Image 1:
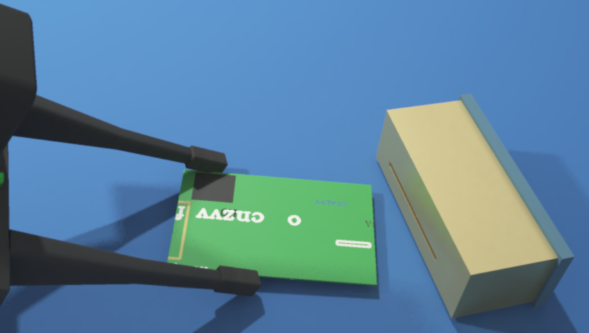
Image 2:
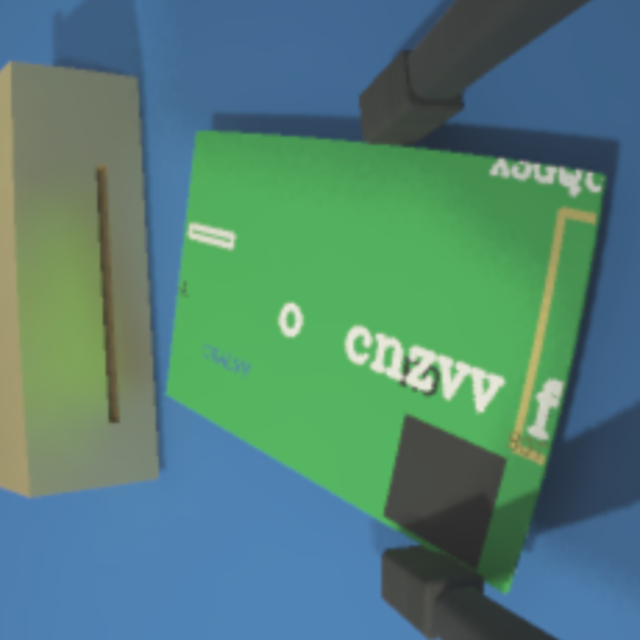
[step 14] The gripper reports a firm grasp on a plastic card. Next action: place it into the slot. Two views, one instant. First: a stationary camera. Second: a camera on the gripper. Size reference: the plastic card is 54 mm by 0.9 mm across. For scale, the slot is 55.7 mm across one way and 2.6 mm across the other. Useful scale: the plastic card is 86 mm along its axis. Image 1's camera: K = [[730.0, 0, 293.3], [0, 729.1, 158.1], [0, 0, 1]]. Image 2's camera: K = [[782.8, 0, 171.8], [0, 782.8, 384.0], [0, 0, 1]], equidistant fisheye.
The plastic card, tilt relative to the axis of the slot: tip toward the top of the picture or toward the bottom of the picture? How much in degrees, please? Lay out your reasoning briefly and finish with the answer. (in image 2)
Tip at [182, 265]
50 mm back along its center line: [359, 324]
If it were straight, that would be at [366, 226]
The difference has a component of 94.9 px toward the bottom of the picture
At about 6.68 px/mm, that's 94.9 / 6.68 = 14.2 mm
Its back end leans asin(14.2 / 50) = 16° that way, so its tip points toward the top of the picture
So: Up, 16 deg
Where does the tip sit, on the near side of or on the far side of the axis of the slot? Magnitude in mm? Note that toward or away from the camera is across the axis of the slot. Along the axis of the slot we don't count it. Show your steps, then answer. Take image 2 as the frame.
Image 2: tip at [182, 265], slot at [107, 292]
Image 1: tip at [374, 232], slot at [411, 208]
Let g be the gap along the axis, d the offset away from image 2's camera, and s the offset downward in image 2
s ≈ -2.3 mm
In image 2 it looks 15.7 mm out along the axis: 0.48 g + 0.88 d + 0.01 s = 15.7
In image 1 it looks 17.5 mm out along the axis: 0.93 g + 0.26 d + 0.27 s = 17.5
Solving: g = 17.1 mm, d = 8.5 mm
So: Far side, 8.5 mm
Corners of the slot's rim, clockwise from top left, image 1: [389, 160], [436, 257], [435, 261], [388, 164]
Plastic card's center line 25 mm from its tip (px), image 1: [316, 228]
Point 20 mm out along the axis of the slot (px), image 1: [368, 215]
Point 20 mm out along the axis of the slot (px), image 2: [156, 282]
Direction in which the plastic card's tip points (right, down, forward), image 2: [-0.52, -0.30, 0.80]
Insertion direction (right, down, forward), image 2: [-0.54, 0.00, 0.84]
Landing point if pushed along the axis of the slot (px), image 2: [138, 274]
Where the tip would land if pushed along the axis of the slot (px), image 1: [410, 226]
